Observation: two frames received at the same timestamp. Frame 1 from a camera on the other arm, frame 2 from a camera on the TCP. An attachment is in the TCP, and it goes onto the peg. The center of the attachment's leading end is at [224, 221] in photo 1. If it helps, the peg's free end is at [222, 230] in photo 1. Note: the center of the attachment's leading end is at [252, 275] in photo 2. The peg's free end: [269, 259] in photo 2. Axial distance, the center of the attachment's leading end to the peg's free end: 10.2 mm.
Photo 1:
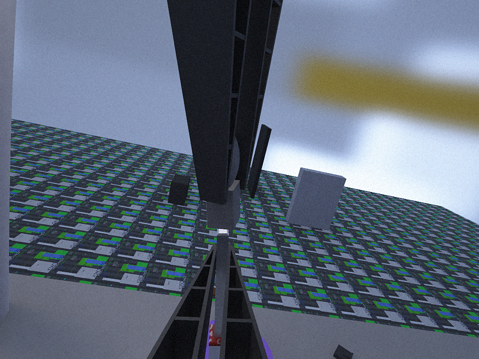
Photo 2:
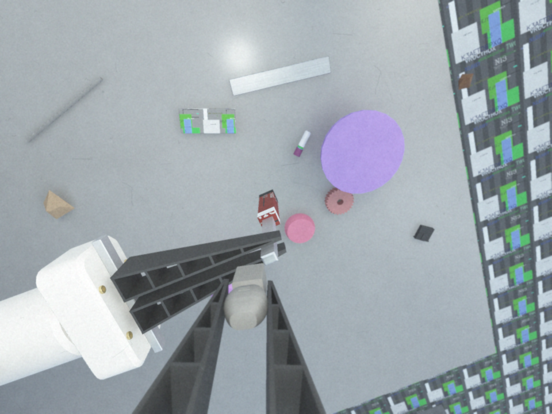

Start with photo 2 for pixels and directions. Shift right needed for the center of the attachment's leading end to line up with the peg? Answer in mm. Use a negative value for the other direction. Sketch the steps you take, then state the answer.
Leading end at [252, 275], peg at [269, 259]
Gap along the axis ≈ 10.2 mm
Pushed straight on, it lands at [252, 267]
Its miss has a component of 16.4 px left
Scale that way ≈ 1.72 px/mm
Offset = 16.4 / 1.72 = 9.5 mm
Answer: 9.5
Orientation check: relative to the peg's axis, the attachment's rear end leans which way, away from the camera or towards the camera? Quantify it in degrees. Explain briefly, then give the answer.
If it were straight, the attachment would be seen about 28° from end-on
It's seen about 26° from end-on
Its rear end leans 28 - 26 = 2° towards the camera, so its leading end points away from the camera
Answer: towards, 2 deg
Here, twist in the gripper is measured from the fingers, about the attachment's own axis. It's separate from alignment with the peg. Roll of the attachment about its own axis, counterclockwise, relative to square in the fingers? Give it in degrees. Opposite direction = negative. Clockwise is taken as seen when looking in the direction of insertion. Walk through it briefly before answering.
Across its leading end, its midline runs from [238, 277] to [265, 273]
Square in the fingers, that would run from [238, 274] to [265, 276]
So it's rolled about 12° counterclockwise
Answer: 12
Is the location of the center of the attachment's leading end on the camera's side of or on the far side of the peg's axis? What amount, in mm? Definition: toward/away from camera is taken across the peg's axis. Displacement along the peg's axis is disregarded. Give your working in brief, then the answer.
Photo 2: leading end at [252, 275], peg at [269, 259]
Photo 1: leading end at [224, 221], peg at [222, 230]
Let g be the gap along the axis, d the offset away from photo 2's camera, and s the offset to the right in photo 2
s ≈ -9.5 mm
In photo 2 it looks 8.6 mm out along the axis: 0.43 g + 0.9 d + 0.05 s = 8.6
In photo 1 it looks 4.1 mm out along the axis: 0.89 g - 0.2 d + 0.42 s = 4.1
Solving: g = 10.3 mm, d = 5.2 mm
Answer: far side, 5.2 mm
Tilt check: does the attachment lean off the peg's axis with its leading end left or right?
right
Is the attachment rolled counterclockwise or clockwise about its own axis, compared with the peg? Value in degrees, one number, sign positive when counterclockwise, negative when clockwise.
-15
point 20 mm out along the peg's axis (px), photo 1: [224, 195]
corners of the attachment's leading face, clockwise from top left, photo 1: [216, 214], [240, 216], [233, 230], [206, 228]
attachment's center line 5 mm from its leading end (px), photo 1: [224, 212]
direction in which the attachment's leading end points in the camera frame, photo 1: [0.01, 0.95, 0.31]
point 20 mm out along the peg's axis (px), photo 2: [269, 276]
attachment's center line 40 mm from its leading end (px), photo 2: [244, 316]
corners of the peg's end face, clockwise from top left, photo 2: [262, 258], [273, 254], [276, 260], [265, 264]
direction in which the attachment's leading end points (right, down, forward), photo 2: [0.01, -0.23, 0.97]
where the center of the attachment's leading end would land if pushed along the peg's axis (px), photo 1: [223, 240]
